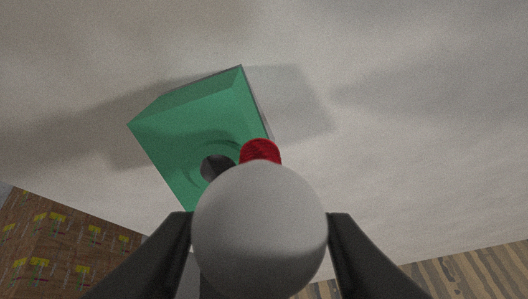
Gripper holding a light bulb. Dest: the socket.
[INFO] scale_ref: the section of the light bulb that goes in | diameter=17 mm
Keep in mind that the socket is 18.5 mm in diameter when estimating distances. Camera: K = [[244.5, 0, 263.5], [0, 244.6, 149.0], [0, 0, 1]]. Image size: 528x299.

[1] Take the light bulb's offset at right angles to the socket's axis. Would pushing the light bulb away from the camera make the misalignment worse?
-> No
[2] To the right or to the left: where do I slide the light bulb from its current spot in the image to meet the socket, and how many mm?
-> To the left, 16.8 mm
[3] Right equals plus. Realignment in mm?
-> -16.8 mm
